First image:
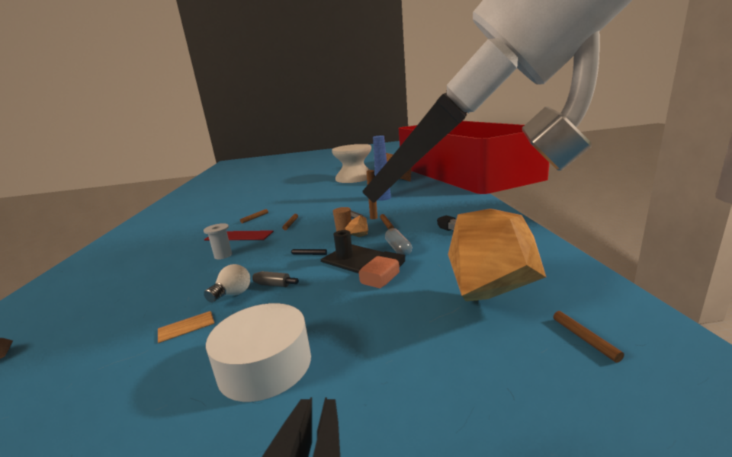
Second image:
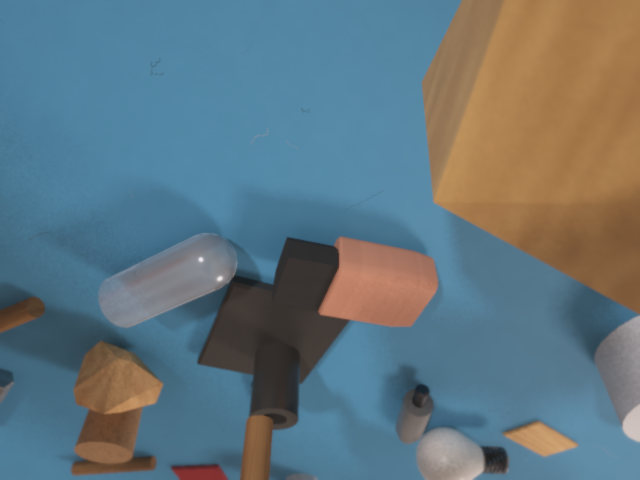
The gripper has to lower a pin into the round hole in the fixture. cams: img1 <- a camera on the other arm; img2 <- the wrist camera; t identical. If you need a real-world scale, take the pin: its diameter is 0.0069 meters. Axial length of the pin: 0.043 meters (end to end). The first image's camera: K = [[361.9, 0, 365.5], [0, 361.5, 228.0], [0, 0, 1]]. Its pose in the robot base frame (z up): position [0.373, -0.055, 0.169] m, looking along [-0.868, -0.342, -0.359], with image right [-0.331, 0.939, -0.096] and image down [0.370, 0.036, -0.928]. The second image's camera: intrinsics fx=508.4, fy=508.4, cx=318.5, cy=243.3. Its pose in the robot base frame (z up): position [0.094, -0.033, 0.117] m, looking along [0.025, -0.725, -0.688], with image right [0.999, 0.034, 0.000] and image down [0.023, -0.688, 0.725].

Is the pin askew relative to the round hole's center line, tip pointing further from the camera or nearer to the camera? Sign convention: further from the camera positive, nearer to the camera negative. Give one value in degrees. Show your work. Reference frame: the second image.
If it were straight, the pin would be seen about 66° from end-on
It's seen about 65° from end-on
Its back end leans 66 - 65 = 1° nearer to the camera, so its tip points further from the camera
Answer: 1
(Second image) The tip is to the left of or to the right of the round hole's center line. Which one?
Left
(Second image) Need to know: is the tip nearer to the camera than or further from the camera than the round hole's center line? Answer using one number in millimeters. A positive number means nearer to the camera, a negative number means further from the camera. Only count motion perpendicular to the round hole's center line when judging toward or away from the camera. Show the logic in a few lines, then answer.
The second image: tip at x=259, y=421, round hole at x=273, y=419
The first image: tip at x=373, y=218, round hole at x=341, y=233
Let g be the gap along the axis, d the offset away from the second image's camera, and s the offset to the right in the second image
s ≈ -3.9 mm
In the second image it looks 0.6 mm out along the axis: 0.91 g + 0.41 d + 0.01 s = 0.6
In the first image it looks 30.3 mm across the axis (right is positive): -0.87 d - 0.5 s = 30.3
Solving: g = 15.4 mm, d = -32.6 mm
Answer: 32.6
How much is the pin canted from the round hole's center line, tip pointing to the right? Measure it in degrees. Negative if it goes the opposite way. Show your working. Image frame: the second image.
Tip at x=259, y=421
10 mm back along its center line: x=256, y=460
If it were straight, that would be at x=256, y=460
The difference has a component of 0.3 px to the left
At about 4.1 px/mm, that's 0.3 / 4.1 = 0.1 mm
Its back end leans asin(0.1 / 10) = 1° that way, so its tip points to the right
Answer: 1
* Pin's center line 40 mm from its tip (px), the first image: x=370, y=174
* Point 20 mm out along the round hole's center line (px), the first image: x=339, y=213
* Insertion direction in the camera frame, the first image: [0.10, 0.93, 0.36]
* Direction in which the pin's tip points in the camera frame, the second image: [0.01, -0.71, 0.70]
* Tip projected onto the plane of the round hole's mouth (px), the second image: x=264, y=368
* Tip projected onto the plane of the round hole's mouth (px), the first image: x=375, y=233
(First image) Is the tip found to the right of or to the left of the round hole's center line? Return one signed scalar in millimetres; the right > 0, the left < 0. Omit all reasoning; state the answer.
30.9
